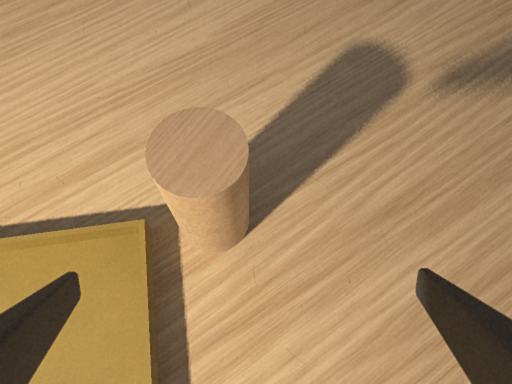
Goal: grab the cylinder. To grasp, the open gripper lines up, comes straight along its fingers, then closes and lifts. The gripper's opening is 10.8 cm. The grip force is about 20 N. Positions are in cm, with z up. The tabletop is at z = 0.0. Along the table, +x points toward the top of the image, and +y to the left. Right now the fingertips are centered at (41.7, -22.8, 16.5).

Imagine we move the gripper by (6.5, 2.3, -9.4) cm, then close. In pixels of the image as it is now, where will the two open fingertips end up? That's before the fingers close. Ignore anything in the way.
(121, 199) and (301, 198)

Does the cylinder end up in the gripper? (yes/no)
yes
